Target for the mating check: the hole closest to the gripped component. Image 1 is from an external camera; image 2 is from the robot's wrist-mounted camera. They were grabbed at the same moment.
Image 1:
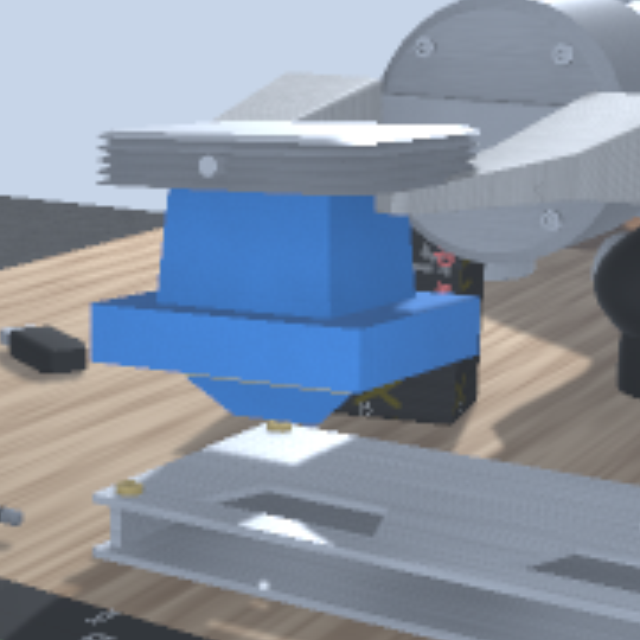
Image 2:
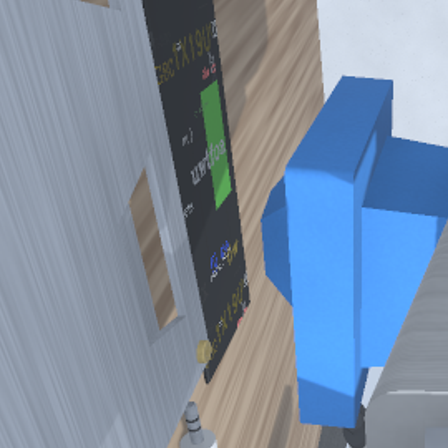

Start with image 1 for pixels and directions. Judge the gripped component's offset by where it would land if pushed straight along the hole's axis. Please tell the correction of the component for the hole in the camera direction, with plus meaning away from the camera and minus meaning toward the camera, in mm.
+9.2 mm
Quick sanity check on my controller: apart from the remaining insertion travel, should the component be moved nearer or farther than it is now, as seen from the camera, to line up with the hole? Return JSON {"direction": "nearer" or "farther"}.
{"direction": "farther"}
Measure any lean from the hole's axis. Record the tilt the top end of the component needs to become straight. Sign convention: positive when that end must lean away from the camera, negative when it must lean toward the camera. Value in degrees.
-3°
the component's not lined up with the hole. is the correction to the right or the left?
to the right
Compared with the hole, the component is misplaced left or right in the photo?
Left
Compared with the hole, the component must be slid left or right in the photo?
Right
